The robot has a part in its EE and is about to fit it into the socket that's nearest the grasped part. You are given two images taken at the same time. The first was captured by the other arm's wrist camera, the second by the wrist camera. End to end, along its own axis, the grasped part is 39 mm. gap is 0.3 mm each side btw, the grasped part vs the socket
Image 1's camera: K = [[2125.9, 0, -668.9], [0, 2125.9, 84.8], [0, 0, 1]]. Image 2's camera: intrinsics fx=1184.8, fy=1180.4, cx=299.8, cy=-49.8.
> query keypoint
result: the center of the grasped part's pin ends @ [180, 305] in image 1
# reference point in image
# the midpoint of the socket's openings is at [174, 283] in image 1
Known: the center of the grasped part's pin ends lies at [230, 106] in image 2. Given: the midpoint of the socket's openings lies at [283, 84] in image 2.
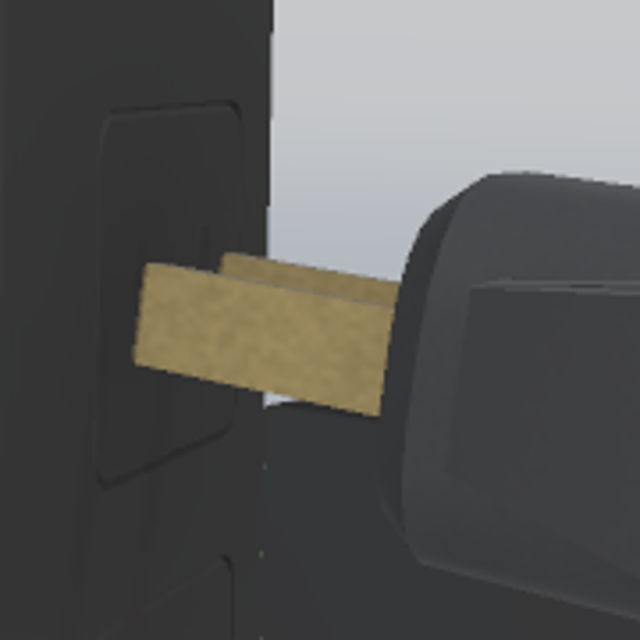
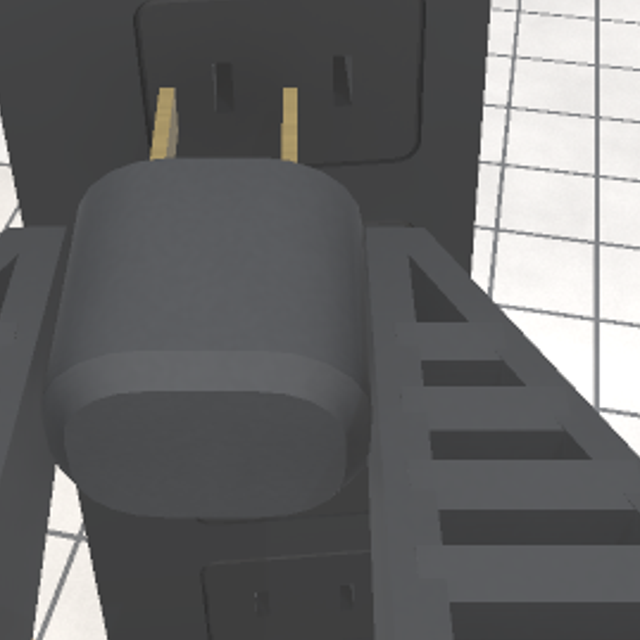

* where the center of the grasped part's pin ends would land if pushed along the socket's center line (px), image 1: [145, 302]
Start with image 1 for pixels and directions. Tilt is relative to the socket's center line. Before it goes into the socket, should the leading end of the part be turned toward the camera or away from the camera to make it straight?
toward
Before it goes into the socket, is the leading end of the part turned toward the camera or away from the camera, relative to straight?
away
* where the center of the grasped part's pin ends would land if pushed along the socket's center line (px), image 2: [229, 93]
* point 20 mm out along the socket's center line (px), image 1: [508, 310]
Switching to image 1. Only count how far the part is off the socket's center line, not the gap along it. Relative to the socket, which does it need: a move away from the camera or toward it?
away
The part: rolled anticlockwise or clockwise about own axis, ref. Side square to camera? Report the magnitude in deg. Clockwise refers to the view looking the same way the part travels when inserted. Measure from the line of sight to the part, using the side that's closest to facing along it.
8 degrees anticlockwise
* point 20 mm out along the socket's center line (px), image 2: [294, 219]
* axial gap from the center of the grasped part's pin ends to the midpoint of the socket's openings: 2.2 mm
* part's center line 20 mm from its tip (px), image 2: [219, 261]
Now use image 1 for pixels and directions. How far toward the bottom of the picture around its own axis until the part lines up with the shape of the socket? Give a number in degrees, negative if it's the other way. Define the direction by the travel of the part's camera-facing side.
1
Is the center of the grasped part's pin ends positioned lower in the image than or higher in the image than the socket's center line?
lower
